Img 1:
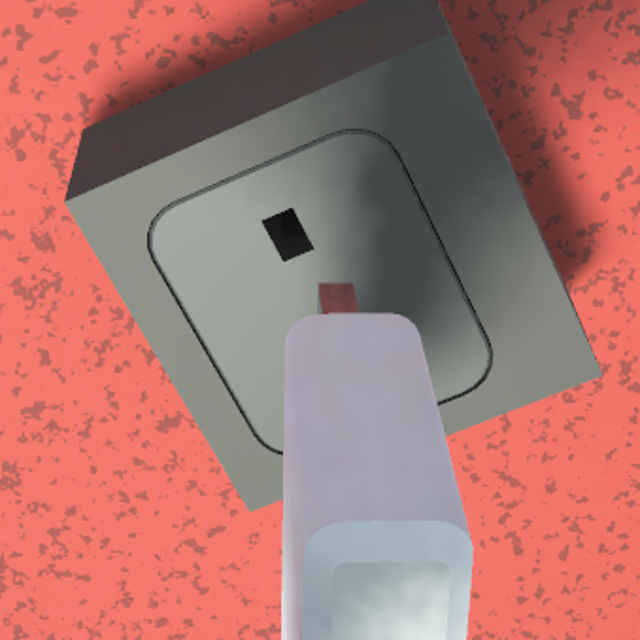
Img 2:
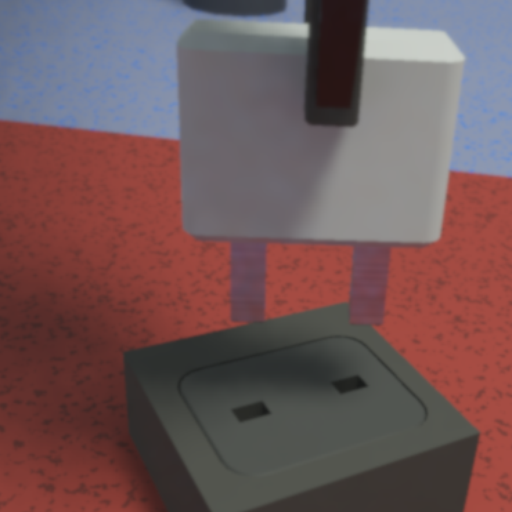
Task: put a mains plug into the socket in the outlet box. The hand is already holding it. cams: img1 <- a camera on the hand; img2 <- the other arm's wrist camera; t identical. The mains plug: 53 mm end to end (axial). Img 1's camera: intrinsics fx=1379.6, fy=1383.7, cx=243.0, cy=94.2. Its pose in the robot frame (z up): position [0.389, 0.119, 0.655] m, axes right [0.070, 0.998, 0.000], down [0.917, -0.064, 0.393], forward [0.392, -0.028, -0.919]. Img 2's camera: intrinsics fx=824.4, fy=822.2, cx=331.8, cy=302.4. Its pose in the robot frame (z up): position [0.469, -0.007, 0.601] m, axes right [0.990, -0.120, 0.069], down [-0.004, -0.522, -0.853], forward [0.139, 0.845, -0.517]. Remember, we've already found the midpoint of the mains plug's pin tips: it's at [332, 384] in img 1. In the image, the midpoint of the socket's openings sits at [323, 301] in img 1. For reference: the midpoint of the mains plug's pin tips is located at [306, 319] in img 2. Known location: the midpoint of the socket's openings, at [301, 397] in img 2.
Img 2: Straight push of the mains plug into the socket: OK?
Not yet. Turn the mains plug 26° counterclockwise, as seen from its tail end. Then push it straight in.
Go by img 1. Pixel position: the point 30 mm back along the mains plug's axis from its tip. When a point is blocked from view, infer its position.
[356, 561]
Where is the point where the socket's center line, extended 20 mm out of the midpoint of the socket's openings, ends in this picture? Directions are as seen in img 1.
[332, 392]
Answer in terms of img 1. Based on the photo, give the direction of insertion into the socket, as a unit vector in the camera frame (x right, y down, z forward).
[0.00, -0.39, 0.92]
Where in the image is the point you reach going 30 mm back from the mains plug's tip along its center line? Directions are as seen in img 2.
[314, 169]
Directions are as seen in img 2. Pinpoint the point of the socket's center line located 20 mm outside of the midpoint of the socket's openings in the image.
[307, 312]
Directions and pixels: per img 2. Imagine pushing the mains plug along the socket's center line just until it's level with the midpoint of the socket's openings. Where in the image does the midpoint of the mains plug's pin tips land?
[302, 397]
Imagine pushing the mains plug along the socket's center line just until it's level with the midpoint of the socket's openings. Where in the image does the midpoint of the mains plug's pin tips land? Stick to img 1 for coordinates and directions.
[323, 301]
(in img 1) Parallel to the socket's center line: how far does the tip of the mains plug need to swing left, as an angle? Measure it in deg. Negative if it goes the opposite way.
-1
